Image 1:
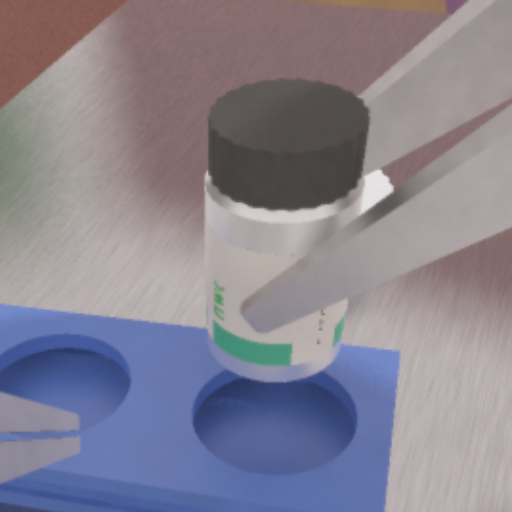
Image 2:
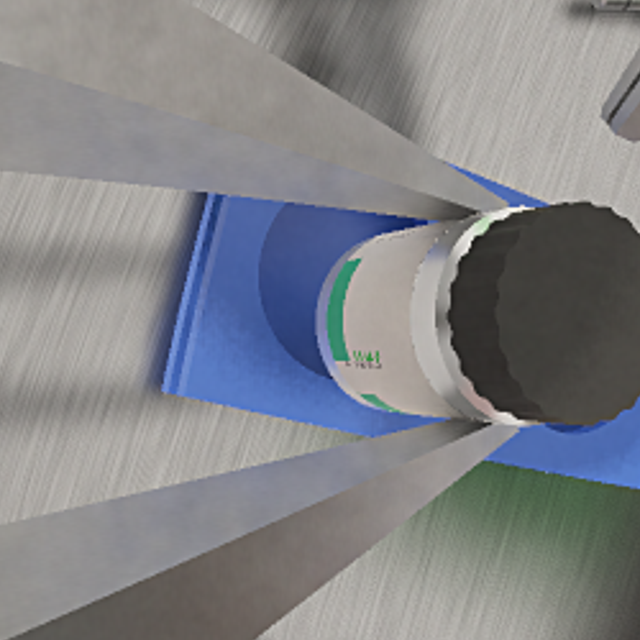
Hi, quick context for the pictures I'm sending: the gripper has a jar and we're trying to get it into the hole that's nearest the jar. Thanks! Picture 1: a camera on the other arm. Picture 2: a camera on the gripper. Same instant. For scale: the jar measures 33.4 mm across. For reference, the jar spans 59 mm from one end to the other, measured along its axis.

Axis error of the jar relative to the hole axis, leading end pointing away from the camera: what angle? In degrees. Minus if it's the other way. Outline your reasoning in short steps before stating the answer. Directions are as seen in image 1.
If it were straight, the jar would be seen about 51° from end-on
It's seen about 50° from end-on
Its rear end leans 51 - 50 = 1° towards the camera, so its leading end points away from the camera
So: +1
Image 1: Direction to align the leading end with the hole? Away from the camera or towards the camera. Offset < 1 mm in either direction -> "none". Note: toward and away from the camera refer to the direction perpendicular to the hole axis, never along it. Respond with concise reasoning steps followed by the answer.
Image 1: leading end at [273, 342], hole at [273, 413]
Image 2: leading end at [391, 323], hole at [355, 277]
Let g be the gap along the axis, d the offset away from image 1's camera, and s the offset to the right in image 1
s ≈ -1.2 mm
In image 1 it looks 17.8 mm out along the axis: 0.71 g + 0.7 d = 17.8
In image 2 it looks 9.4 mm across the axis (down is positive): 0.97 d - 0.25 s = 9.4
Solving: g = 15.8 mm, d = 9.4 mm
So: towards
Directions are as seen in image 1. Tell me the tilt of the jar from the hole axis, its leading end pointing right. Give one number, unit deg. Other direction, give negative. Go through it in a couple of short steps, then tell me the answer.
Leading end at [273, 342]
50 mm back along its center line: [285, 154]
If it were straight, that would be at [283, 153]
The difference has a component of 1.9 px right
At about 4.91 px/mm, that's 1.9 / 4.91 = 0.4 mm
Its rear end leans asin(0.4 / 50) = 0° that way
So: 0
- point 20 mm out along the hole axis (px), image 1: [277, 353]
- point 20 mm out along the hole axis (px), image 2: [402, 272]
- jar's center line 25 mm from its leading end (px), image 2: [461, 319]
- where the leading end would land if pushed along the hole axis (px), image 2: [355, 324]
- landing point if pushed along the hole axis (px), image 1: [270, 388]
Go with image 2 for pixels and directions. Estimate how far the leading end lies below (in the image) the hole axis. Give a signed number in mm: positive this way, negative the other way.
+9.4
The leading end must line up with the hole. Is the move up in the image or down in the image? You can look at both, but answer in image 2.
up
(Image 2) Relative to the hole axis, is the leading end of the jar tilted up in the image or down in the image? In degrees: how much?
1° down
